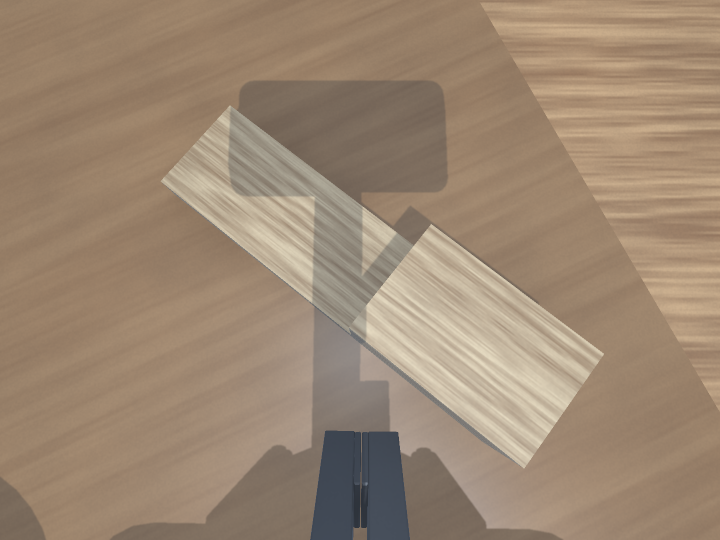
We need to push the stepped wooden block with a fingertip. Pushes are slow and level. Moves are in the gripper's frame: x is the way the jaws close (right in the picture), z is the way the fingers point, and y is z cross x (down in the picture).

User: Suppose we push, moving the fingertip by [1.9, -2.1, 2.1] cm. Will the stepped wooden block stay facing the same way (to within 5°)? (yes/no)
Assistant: no

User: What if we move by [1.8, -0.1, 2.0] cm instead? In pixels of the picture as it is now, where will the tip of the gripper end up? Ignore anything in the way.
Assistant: [420, 397]

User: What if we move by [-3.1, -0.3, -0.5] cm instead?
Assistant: [242, 460]

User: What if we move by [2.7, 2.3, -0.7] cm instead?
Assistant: [455, 527]

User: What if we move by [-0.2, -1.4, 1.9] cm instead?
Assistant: [355, 365]

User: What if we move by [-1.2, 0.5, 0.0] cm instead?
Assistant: [316, 464]

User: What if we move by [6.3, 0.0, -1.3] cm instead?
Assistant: [616, 503]
